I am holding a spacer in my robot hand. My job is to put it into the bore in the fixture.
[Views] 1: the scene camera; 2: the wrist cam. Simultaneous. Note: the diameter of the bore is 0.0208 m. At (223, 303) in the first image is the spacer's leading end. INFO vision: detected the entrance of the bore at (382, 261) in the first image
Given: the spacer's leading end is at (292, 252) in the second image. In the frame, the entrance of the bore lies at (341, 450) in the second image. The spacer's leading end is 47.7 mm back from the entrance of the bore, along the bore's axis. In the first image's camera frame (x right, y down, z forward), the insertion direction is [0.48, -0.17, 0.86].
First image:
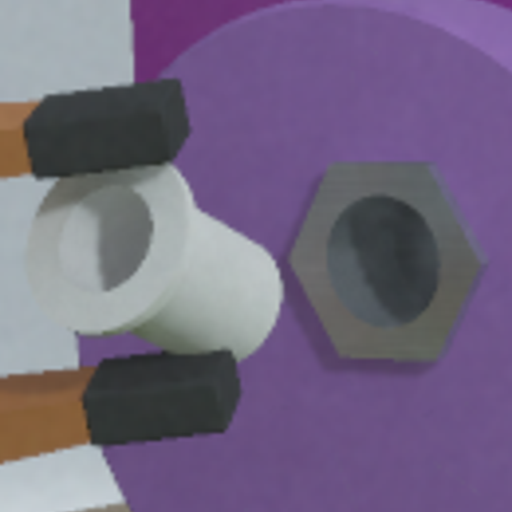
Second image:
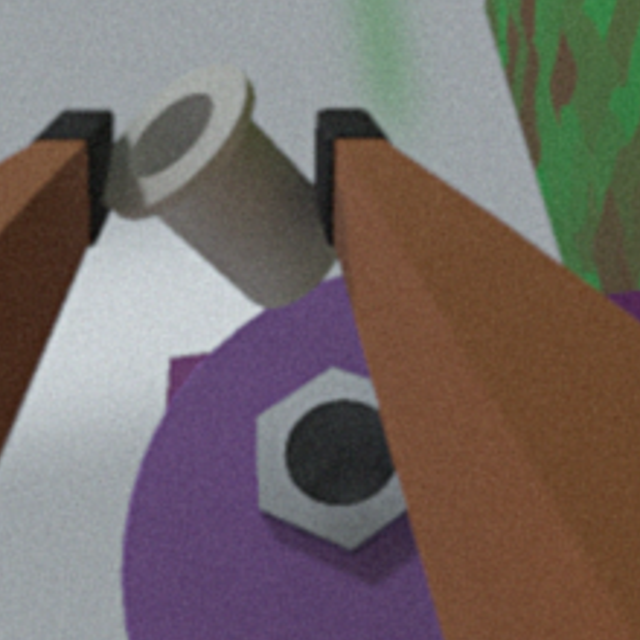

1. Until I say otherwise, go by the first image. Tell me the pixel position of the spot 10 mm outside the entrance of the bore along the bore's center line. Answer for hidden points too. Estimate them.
(347, 269)
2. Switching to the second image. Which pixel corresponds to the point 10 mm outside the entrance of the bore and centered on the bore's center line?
(332, 417)
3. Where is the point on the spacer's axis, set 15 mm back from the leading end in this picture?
(231, 193)
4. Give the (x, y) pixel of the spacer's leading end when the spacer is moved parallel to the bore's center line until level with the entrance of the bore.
(338, 432)
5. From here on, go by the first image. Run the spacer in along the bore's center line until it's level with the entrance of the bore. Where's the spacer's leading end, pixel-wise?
(401, 261)
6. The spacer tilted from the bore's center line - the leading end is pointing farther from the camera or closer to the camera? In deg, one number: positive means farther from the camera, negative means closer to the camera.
6.3
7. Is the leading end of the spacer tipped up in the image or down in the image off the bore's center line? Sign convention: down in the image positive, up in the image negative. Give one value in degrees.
24.2
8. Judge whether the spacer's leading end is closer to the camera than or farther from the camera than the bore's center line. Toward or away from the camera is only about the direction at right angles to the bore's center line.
closer
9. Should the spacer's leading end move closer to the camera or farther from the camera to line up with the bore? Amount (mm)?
3 mm farther
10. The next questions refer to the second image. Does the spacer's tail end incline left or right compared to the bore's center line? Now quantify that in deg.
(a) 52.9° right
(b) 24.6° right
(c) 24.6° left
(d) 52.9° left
c
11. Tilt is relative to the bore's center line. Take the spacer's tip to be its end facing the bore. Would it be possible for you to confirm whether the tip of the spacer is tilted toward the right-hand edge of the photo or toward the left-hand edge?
It is tilted toward the right-hand edge.
